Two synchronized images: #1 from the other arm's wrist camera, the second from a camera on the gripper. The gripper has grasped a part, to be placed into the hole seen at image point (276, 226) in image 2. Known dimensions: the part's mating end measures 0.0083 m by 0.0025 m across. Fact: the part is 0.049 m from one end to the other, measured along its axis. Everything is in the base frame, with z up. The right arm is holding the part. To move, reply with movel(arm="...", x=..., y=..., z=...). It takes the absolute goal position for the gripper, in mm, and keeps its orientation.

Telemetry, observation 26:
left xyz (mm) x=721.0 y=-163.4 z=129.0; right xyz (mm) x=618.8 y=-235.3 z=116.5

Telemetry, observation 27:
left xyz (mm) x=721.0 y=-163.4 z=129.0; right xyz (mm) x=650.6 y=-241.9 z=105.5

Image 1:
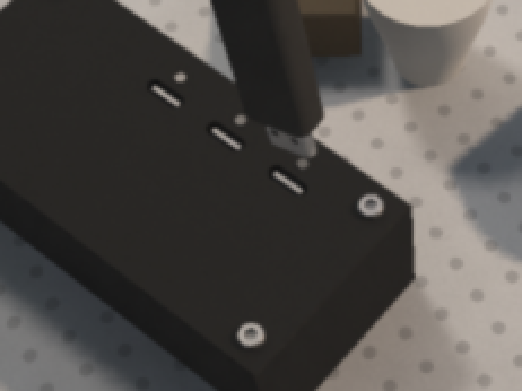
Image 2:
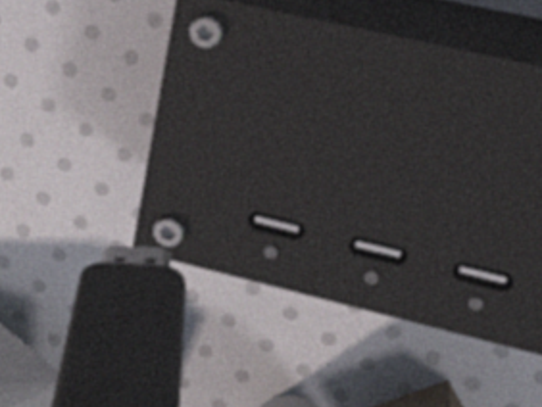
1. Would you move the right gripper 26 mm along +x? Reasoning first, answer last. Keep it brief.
Now at x=650.6 y=-241.9 z=105.5
Move by x=26.0 y=0.0 z=0.0
x: 650.6 + 26.0 = 676.6
y: -241.9 + 0.0 = -241.9
z: 105.5 + 0.0 = 105.5
Answer: movel(arm="right", x=676.6, y=-241.9, z=105.5)
